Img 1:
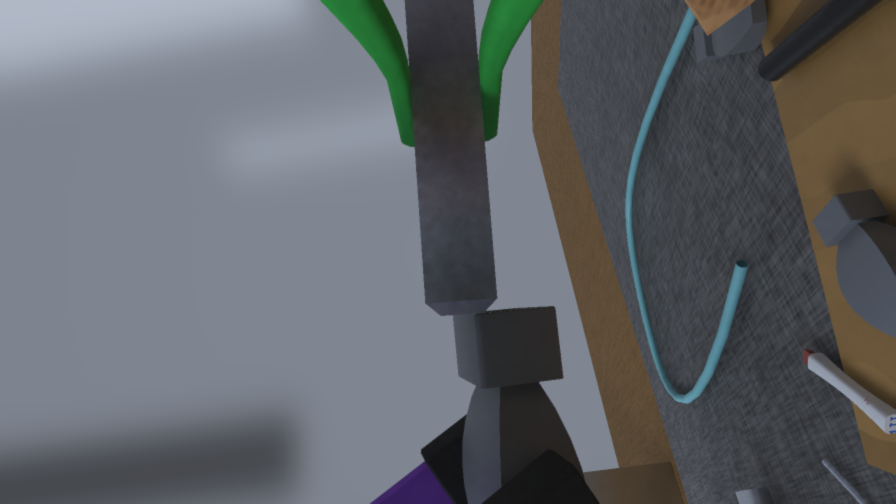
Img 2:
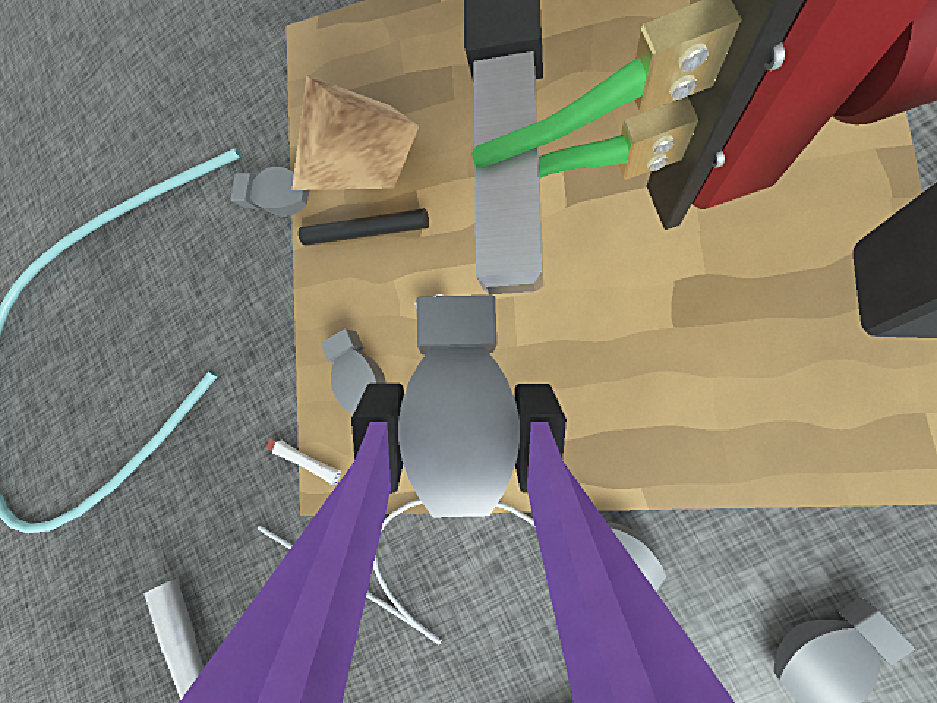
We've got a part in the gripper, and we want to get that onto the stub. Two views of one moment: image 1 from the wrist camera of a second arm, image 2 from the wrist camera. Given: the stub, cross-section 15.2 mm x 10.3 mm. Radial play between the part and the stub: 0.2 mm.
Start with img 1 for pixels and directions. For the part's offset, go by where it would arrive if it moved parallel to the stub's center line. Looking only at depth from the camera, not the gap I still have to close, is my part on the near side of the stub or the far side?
It's on the far side.
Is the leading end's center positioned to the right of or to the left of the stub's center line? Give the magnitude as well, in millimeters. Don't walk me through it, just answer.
Right, 6 mm
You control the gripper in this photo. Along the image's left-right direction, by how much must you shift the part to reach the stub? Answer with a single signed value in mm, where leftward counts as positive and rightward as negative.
+6 mm
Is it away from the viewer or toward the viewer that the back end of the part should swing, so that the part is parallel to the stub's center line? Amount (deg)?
Away, 1°
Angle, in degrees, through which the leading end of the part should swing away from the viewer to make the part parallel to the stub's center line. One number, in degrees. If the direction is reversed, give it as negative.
-1
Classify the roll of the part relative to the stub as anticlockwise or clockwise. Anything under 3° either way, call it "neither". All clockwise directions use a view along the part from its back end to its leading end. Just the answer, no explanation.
Clockwise
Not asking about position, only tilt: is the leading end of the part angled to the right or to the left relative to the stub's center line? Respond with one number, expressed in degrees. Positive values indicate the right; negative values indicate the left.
-1
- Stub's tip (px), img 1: x=462, y=313
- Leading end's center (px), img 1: x=500, y=310
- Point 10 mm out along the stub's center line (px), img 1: x=467, y=378
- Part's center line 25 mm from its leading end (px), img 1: x=514, y=449
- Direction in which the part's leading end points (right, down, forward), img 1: [-0.09, -0.99, 0.10]
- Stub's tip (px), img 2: x=511, y=289
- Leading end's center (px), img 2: x=456, y=303
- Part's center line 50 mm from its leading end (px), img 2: x=461, y=504
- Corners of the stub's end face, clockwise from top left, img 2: x=485, y=286, x=533, y=283, x=535, y=291, x=489, y=294
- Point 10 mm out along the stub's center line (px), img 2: x=512, y=330
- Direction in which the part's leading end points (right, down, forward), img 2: [-0.03, -0.99, 0.17]
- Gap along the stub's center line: 0 mm
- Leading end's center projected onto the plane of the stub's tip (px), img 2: x=456, y=301
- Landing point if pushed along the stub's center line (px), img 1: x=499, y=307
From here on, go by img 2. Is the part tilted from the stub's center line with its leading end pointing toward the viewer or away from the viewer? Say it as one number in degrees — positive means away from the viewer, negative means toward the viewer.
-1
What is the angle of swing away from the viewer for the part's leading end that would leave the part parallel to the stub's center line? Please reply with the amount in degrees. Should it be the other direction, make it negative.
1
